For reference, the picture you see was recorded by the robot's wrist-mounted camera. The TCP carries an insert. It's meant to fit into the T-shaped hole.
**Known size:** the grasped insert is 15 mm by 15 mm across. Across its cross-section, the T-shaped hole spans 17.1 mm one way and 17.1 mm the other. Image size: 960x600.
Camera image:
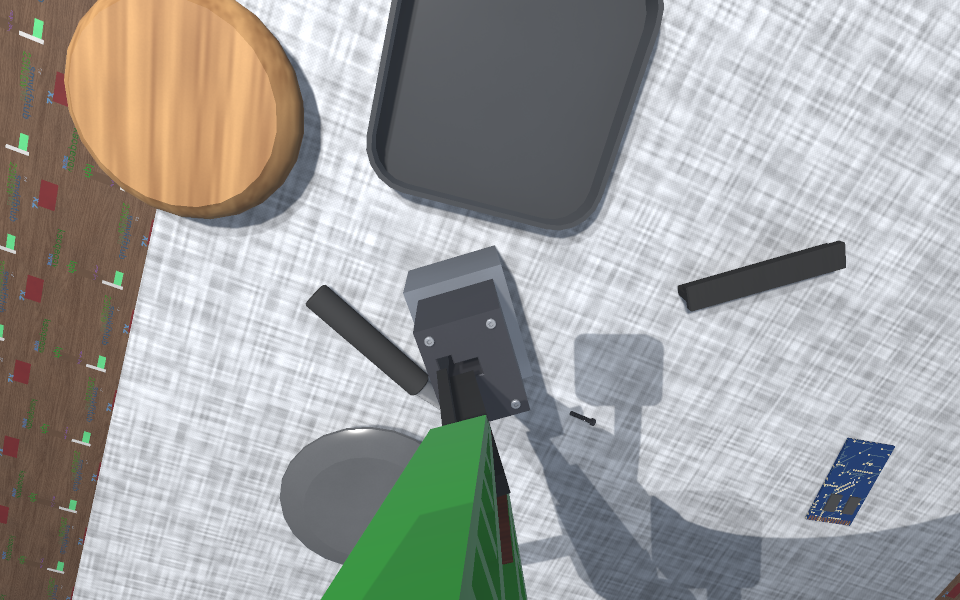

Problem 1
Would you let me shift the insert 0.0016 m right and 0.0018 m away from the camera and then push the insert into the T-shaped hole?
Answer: No. That move goes the wrong way. Tilt the insert's back end 3.6° left and 9.0° away from the camera, pivoting on its leading end. Move the insert 0.0016 m right and 0.0018 m toward the camera. Then guide it straight in.

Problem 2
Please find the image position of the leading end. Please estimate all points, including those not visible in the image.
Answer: (458, 381)

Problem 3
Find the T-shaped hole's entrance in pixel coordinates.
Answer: (461, 371)

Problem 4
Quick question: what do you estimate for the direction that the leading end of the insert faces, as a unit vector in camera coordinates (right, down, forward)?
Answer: [-0.10, -0.20, 0.98]

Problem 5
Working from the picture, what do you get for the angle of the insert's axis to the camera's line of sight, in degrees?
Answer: 20.5°

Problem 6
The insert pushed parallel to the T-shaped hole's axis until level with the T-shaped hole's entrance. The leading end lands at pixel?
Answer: (458, 375)

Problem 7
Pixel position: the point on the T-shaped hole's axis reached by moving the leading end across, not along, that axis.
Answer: (461, 377)

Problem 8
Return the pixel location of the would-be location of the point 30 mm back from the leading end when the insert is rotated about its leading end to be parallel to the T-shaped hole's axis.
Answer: (459, 420)
